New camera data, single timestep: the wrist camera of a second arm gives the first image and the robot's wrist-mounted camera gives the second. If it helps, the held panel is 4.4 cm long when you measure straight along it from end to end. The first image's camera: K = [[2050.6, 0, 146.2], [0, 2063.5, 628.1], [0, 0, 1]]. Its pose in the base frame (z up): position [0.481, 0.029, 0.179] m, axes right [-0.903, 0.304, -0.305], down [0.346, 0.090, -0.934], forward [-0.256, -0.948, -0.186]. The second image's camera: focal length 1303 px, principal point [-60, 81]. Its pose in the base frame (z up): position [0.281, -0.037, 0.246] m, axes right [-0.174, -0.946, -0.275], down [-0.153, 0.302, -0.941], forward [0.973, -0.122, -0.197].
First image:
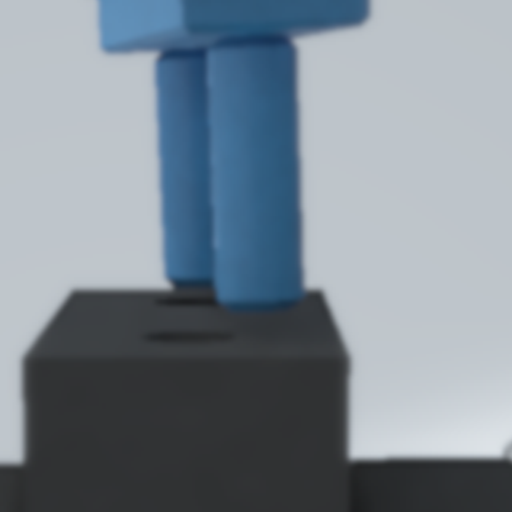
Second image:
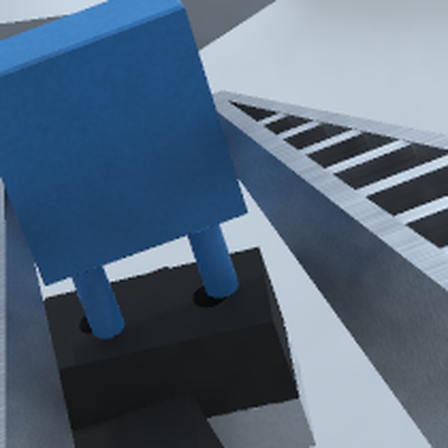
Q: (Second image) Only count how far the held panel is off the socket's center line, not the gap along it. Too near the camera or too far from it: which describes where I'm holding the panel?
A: Too near the camera.
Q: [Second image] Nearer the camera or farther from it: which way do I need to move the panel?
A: Farther from it.
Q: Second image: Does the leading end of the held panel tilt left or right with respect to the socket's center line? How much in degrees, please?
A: left, 1.5°
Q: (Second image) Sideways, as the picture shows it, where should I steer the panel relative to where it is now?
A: Further left
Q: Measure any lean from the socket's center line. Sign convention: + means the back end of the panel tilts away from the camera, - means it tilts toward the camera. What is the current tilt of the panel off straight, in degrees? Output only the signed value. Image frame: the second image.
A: +2.1
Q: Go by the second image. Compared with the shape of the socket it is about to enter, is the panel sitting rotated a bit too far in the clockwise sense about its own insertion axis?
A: No
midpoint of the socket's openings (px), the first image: [192, 318]
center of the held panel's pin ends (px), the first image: [229, 296]
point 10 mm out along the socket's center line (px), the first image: [191, 125]
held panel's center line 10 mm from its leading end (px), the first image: [222, 107]
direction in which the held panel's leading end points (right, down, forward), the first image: [0.05, 0.97, 0.24]
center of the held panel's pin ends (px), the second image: [166, 310]
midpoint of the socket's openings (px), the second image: [152, 308]
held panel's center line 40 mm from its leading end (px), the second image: [77, 62]
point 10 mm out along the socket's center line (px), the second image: [130, 254]
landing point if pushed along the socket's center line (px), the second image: [168, 315]
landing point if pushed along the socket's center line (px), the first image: [229, 313]
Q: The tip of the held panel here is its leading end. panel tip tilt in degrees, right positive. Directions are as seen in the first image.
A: 2.3
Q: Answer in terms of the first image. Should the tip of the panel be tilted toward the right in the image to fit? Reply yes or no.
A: no
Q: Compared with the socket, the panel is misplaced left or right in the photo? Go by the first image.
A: Right
